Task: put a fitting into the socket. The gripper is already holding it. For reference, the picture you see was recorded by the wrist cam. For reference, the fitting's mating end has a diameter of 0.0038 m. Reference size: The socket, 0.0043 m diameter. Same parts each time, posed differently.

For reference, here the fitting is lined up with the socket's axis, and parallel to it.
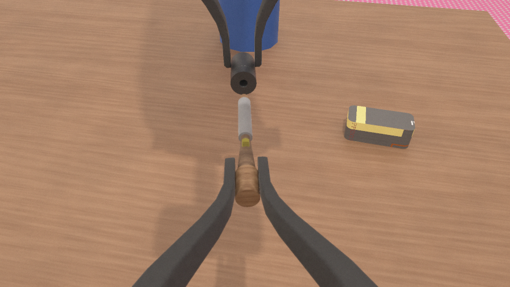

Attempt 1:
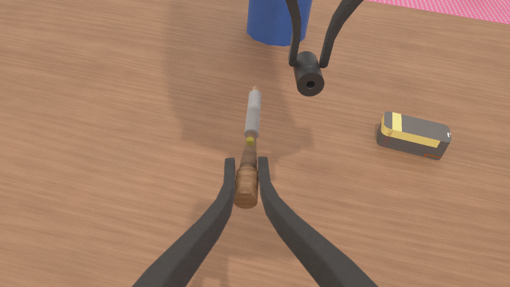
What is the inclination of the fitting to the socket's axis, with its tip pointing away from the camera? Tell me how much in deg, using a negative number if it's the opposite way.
-3
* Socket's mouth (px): (310, 84)
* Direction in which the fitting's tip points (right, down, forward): [0.06, -0.69, 0.72]

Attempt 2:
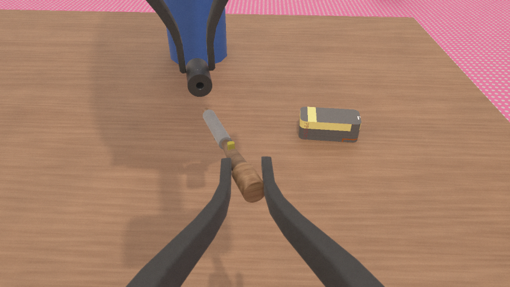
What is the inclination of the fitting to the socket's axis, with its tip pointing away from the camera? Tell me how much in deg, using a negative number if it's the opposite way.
+3
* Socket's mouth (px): (200, 85)
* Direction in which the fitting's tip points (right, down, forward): [-0.35, -0.49, 0.80]

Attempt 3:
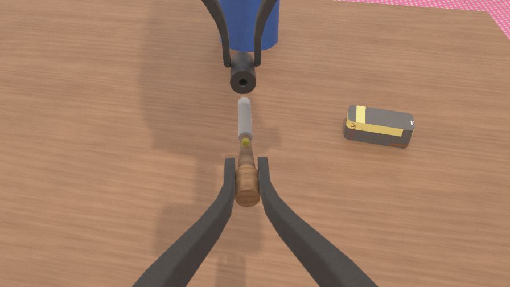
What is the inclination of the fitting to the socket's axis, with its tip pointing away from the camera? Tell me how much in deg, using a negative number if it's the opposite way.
0
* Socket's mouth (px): (243, 82)
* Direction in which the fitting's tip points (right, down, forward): [-0.04, -0.62, 0.78]

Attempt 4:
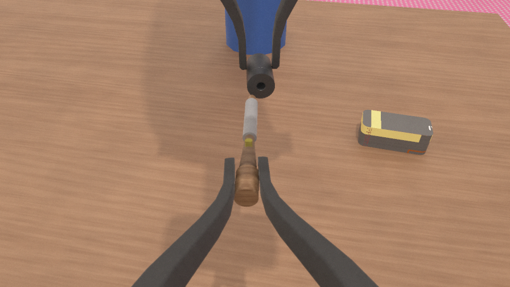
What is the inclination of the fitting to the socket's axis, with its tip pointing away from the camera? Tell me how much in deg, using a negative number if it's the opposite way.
0
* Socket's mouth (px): (261, 86)
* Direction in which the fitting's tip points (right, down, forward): [0.02, -0.61, 0.79]

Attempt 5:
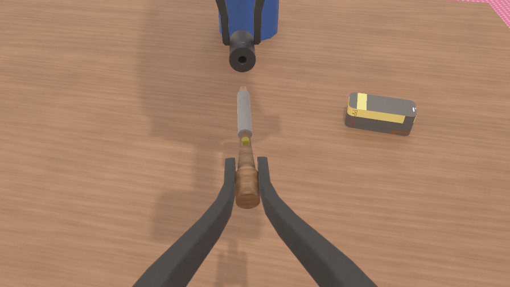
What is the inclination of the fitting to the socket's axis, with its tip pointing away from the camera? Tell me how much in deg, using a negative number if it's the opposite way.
-5
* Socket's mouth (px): (242, 60)
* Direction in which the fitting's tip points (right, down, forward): [-0.05, -0.69, 0.72]

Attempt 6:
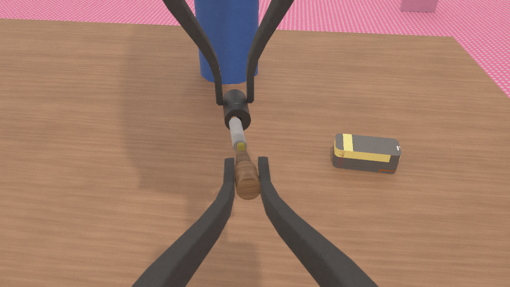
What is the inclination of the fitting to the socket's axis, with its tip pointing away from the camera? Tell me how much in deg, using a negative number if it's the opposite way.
+10
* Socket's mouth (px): (237, 120)
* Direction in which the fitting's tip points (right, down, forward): [-0.12, -0.41, 0.90]

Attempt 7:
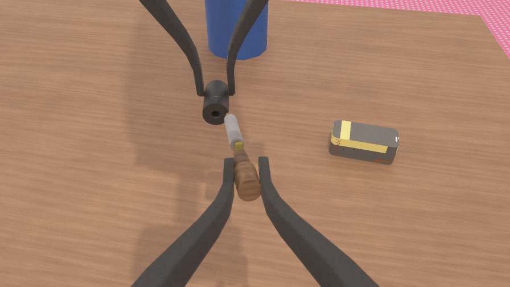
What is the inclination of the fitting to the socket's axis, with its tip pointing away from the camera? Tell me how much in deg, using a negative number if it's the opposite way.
+13
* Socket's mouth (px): (215, 114)
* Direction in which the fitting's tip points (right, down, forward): [-0.17, -0.45, 0.88]
